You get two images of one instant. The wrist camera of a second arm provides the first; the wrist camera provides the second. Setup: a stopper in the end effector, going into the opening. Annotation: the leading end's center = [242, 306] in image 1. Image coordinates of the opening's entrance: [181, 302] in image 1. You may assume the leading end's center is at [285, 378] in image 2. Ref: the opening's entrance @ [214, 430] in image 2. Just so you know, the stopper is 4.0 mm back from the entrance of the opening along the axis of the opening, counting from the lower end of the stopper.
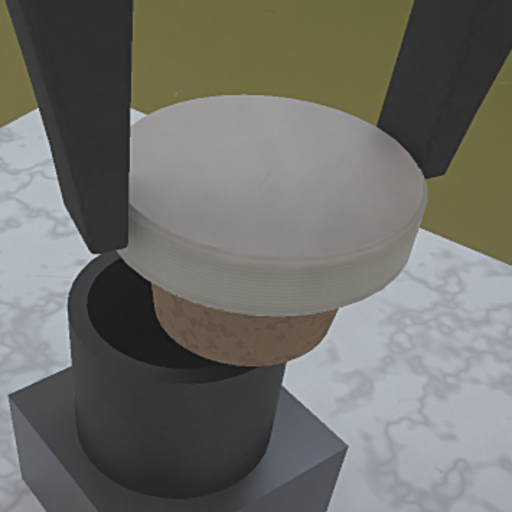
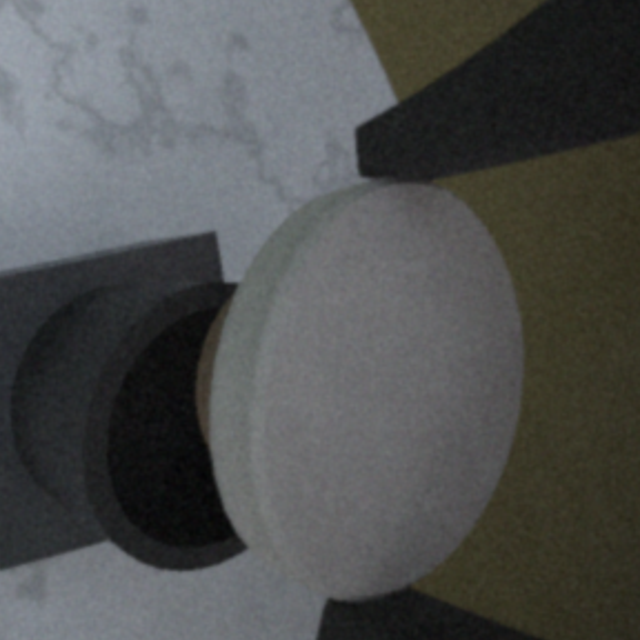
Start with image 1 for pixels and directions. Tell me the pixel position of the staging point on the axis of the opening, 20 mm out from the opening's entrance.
[187, 205]
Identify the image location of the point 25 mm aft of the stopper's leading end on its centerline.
[263, 172]
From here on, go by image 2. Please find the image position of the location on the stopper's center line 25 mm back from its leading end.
[409, 391]
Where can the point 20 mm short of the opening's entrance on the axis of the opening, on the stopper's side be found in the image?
[301, 457]
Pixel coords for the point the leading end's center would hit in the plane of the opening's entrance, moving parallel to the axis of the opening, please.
[268, 376]
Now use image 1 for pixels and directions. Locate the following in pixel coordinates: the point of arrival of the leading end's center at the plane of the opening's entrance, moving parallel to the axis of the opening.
[239, 323]
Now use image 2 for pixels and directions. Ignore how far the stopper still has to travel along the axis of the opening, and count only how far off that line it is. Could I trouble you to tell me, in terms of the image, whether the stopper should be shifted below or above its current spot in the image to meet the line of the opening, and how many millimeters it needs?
Below, 9.0 mm
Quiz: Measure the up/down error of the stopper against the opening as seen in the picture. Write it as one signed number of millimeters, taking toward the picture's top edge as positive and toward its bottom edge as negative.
+9.0 mm
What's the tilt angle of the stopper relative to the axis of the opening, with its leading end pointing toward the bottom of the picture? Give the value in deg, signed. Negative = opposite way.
1
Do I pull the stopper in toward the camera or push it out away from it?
Pull it in toward the camera, 7.2 mm.
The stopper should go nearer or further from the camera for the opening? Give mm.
Nearer, 7.2 mm.
